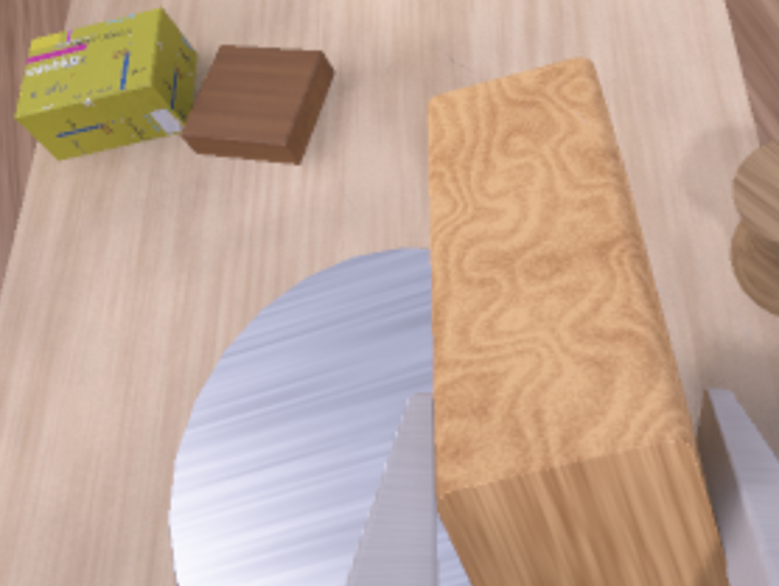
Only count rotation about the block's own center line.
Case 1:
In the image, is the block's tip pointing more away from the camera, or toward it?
Away
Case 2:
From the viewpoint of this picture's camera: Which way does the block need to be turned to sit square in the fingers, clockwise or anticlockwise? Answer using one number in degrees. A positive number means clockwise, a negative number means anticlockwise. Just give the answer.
18
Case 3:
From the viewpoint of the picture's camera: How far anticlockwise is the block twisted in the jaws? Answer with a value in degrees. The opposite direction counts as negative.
18
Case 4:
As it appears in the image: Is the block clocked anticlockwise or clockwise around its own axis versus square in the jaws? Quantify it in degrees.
18° anticlockwise
